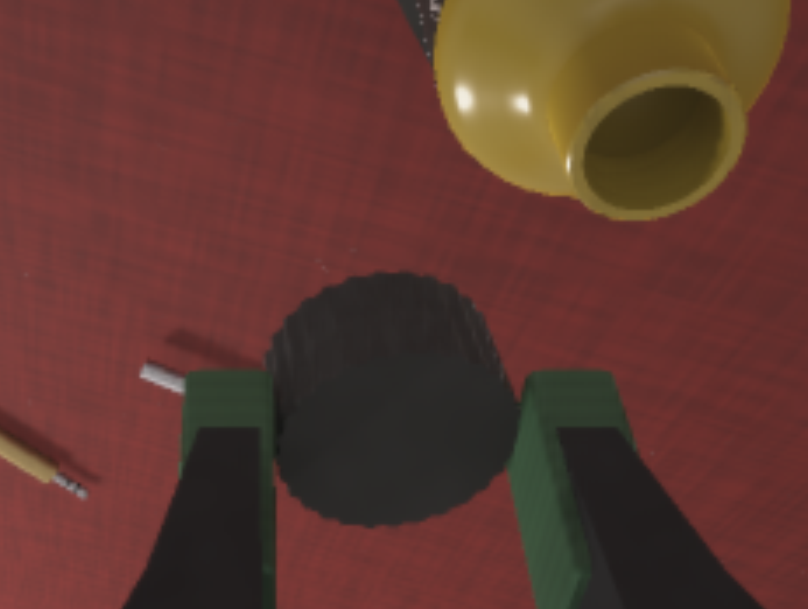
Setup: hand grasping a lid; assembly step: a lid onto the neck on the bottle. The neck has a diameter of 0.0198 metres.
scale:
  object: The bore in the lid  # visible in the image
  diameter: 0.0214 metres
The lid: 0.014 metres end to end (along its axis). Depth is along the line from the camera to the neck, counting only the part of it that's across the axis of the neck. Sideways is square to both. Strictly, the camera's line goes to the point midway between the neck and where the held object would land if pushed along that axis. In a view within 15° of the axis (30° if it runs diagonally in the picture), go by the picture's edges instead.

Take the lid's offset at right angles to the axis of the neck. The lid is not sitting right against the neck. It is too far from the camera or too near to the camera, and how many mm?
Too far from the camera, by 6 mm.

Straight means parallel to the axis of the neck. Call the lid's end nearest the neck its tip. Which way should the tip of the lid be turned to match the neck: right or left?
Right

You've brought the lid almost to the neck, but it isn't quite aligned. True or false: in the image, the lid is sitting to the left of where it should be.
True
